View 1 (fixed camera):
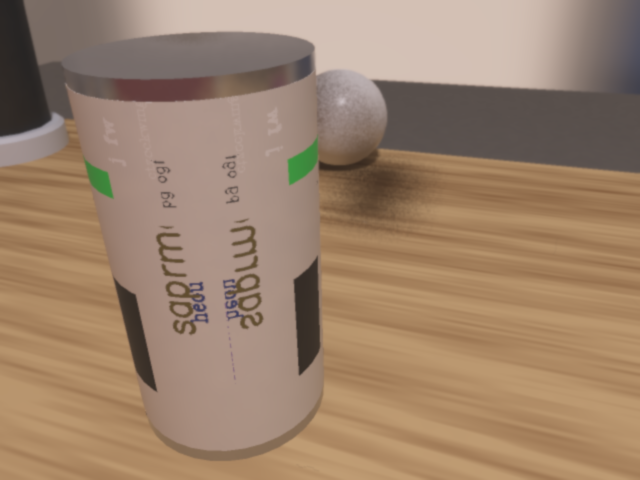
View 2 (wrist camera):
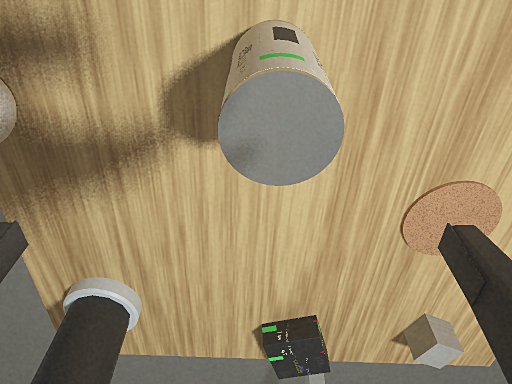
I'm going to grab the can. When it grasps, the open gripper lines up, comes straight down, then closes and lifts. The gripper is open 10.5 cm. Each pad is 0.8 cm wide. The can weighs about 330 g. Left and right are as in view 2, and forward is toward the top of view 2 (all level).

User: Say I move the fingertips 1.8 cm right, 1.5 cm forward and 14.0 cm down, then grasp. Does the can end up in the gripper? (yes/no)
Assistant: no

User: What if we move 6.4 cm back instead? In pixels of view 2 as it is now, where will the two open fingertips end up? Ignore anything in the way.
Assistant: (89, 368) and (388, 371)

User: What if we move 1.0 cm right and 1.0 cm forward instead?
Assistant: (50, 199) and (498, 202)

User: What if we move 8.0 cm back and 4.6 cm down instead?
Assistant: (134, 294) and (353, 295)

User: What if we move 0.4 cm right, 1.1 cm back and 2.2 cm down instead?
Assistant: (83, 212) and (415, 214)
